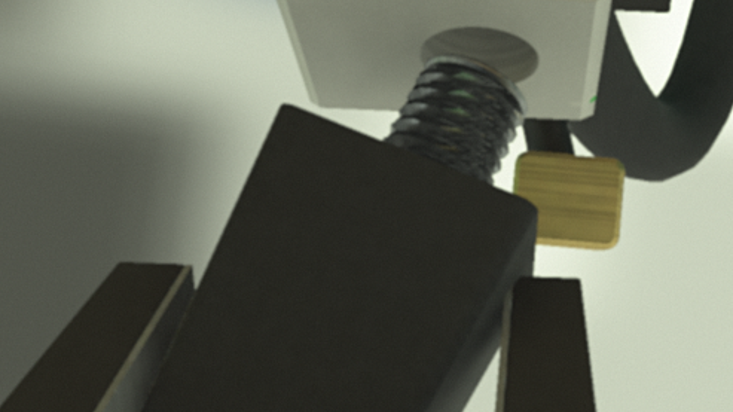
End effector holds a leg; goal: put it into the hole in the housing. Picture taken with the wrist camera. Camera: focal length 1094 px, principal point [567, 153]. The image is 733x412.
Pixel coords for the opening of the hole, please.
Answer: [479, 58]

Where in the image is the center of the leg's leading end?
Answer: [477, 86]

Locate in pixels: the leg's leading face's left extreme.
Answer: [429, 66]

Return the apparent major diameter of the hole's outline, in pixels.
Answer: 119 px

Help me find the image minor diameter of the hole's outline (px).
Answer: 60 px

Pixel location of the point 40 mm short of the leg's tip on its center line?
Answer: [342, 349]

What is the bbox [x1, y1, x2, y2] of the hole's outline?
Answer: [419, 26, 538, 87]

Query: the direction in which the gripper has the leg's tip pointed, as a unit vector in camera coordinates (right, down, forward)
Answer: [0.38, -0.83, 0.41]

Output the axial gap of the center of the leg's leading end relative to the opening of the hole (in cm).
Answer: 0.4 cm

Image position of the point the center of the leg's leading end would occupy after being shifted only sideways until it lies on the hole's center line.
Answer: [477, 86]

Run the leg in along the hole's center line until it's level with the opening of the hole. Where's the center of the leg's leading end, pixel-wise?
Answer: [479, 58]

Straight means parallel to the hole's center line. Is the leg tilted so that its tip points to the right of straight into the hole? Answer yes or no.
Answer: yes

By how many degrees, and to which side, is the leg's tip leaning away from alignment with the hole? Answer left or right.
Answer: 21 degrees, right
